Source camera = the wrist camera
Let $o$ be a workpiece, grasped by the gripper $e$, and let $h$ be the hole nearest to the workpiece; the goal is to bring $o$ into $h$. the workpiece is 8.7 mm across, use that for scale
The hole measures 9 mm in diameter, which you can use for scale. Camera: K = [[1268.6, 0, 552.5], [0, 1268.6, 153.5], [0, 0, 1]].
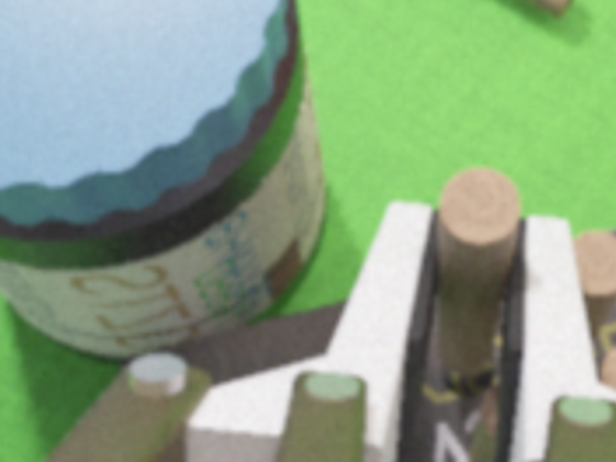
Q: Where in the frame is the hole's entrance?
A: (468, 369)
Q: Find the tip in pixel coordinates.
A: (465, 344)
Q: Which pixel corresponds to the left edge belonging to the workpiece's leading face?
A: (436, 343)
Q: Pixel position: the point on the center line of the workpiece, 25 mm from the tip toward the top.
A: (470, 295)
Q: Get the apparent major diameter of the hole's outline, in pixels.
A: 57
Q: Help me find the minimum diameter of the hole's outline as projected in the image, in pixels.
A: 56
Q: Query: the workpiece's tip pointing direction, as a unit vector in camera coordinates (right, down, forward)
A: [-0.09, 0.40, 0.91]
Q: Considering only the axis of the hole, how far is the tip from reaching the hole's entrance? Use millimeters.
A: Unclear from nearly end-on: probably 2 to 23 mm. A look from the side would settle it.
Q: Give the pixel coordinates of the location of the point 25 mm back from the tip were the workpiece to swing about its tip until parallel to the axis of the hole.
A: (473, 295)
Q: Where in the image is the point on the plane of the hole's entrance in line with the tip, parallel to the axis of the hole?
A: (463, 359)
